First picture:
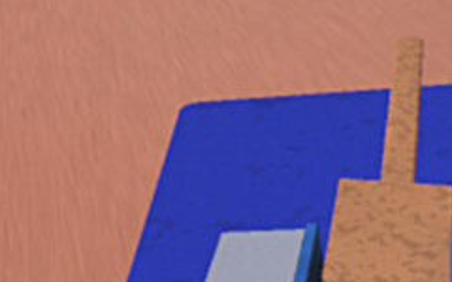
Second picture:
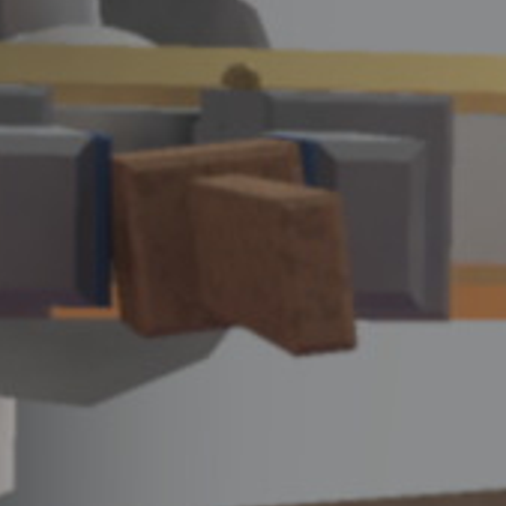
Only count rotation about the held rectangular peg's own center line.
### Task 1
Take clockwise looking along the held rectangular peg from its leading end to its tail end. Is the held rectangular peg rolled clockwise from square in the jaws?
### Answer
no
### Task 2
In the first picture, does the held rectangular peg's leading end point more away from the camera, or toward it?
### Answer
away
